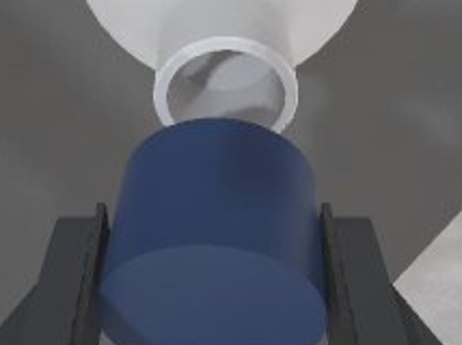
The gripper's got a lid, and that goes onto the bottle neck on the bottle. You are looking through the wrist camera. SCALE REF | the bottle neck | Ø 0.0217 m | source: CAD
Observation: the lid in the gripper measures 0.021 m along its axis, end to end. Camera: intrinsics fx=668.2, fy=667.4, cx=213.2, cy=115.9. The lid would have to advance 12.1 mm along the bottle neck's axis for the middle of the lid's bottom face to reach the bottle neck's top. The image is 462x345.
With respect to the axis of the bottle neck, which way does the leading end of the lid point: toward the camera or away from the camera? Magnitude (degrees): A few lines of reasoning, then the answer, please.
If it were straight, the lid would be seen about 45° from end-on
It's seen about 46° from end-on
Its back end leans 46 - 45 = 1° away from the camera, so its leading end points toward the camera
So: toward, 1°
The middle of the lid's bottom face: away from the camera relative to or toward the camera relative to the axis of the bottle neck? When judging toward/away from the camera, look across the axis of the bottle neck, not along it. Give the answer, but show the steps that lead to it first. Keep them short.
Leading end at [219, 189], bottle neck at [225, 100]
Gap along the axis ≈ 12.1 mm
Pushed straight on, it lands at [218, 134]
Its miss has a component of 34.4 px away from the camera
Scale that way ≈ 5.14 px/mm
Offset = 34.4 / 5.14 = 6.7 mm
So: away
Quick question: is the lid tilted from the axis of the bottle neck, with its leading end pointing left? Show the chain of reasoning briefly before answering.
Leading end at [219, 189]
20 mm back along its center line: [210, 312]
If it were straight, that would be at [220, 309]
The difference has a component of 9.5 px left
At about 8.47 px/mm, that's 9.5 / 8.47 = 1.1 mm
Its back end leans asin(1.1 / 20) = 3° that way, so its leading end points right
So: no
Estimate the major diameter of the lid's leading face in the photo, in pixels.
192 px
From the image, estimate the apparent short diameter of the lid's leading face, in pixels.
134 px
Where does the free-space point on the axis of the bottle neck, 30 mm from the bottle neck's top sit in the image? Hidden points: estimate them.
[229, 257]
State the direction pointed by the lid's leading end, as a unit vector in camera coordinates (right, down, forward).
[0.06, -0.64, 0.77]
